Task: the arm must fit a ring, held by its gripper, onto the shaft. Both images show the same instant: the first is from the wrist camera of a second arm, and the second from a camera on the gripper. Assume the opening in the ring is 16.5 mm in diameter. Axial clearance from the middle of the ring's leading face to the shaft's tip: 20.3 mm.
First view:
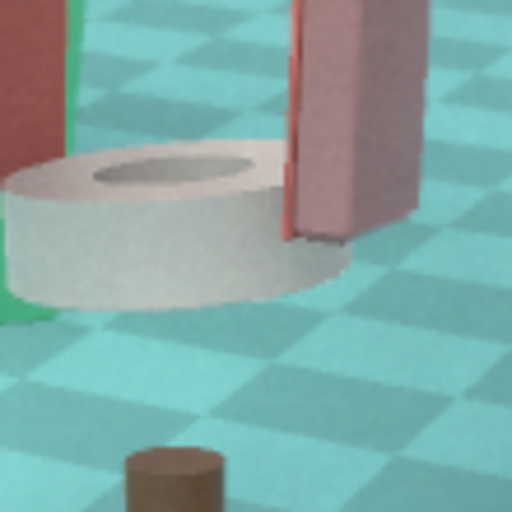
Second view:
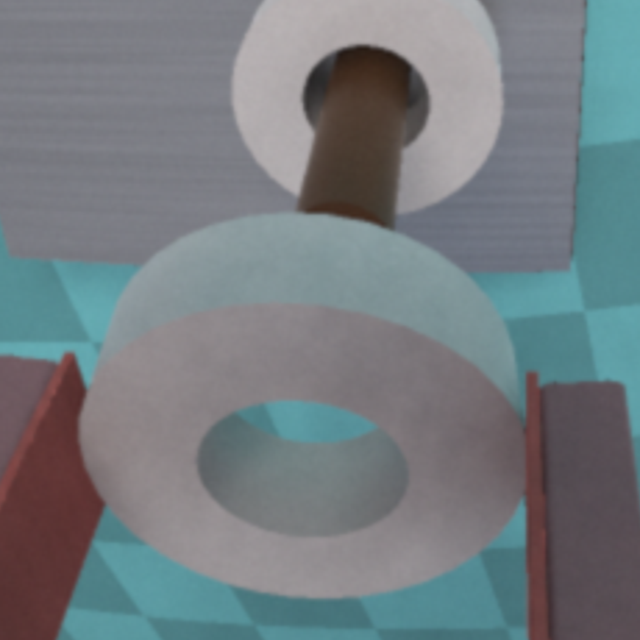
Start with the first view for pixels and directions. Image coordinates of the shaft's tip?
(174, 460)
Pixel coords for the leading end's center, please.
(178, 275)
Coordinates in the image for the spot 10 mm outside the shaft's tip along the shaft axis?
(174, 369)
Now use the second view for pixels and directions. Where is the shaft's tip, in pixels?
(340, 245)
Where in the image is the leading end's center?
(309, 378)
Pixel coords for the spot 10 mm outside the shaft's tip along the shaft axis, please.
(330, 307)
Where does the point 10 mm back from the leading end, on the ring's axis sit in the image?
(303, 464)
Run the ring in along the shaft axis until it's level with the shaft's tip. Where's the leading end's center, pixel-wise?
(333, 241)
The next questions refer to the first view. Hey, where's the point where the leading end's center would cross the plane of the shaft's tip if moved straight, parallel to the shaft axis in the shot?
(178, 462)
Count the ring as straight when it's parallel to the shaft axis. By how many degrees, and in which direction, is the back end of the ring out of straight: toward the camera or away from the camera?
2.0°, away from the camera
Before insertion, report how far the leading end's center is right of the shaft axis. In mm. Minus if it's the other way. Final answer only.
0
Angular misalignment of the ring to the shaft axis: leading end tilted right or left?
Right
